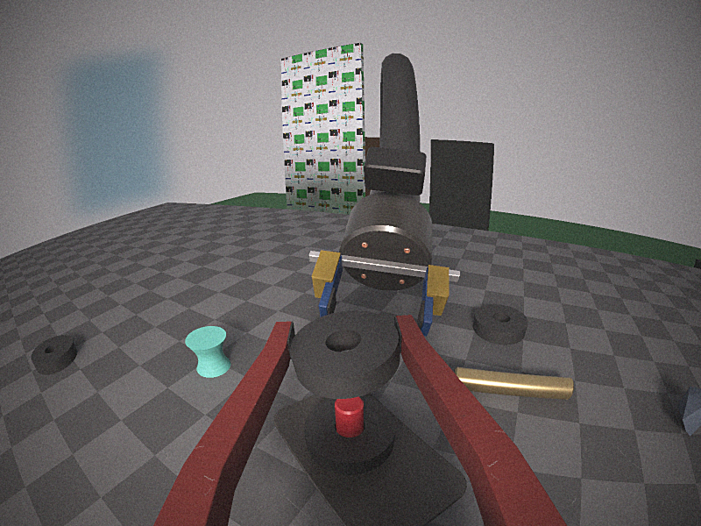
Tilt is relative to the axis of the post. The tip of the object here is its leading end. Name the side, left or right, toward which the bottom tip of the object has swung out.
right
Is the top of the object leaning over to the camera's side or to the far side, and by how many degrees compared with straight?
To the camera's side, 2 degrees.
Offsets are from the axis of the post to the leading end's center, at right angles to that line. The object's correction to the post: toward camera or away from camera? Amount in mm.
Toward camera, 3.9 mm.
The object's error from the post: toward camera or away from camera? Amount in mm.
Away from camera, 3.9 mm.
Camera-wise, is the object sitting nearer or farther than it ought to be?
farther
